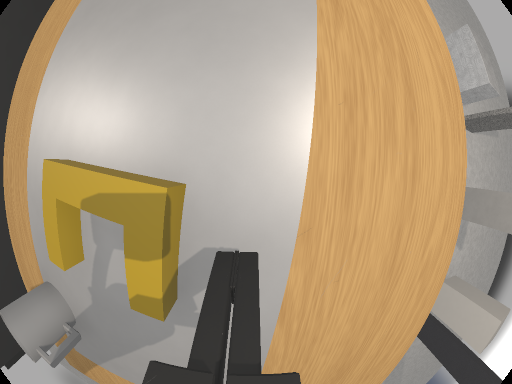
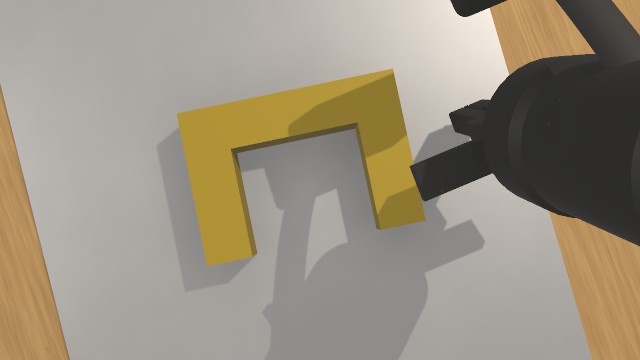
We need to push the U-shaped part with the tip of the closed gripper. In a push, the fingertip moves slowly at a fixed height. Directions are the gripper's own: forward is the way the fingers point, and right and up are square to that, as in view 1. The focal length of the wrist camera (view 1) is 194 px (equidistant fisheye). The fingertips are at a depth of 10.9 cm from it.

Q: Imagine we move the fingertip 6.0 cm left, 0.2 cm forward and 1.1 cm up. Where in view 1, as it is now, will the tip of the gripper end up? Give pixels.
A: [144, 236]

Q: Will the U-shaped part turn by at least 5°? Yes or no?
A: No
